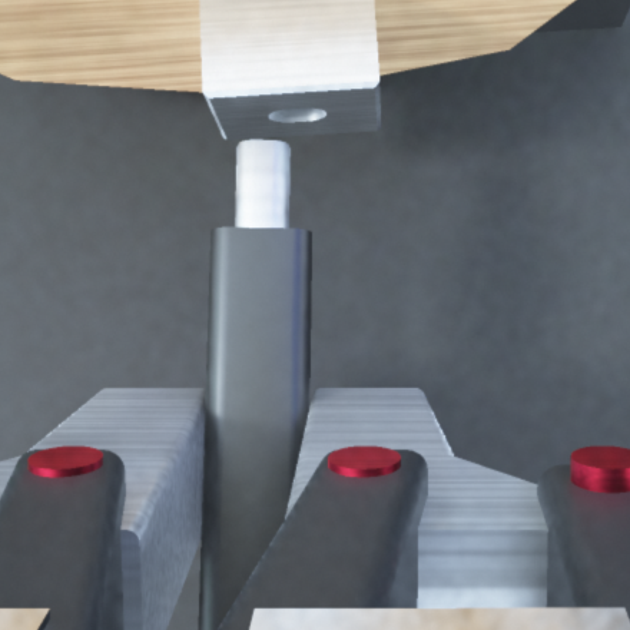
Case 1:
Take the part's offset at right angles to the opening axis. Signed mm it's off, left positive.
3 mm
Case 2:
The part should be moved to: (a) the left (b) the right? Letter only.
b
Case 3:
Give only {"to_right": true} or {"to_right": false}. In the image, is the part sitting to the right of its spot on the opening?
{"to_right": false}
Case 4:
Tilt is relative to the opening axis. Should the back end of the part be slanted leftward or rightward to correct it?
It should be slanted rightward.
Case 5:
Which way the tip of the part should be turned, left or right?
It should be turned to the left.
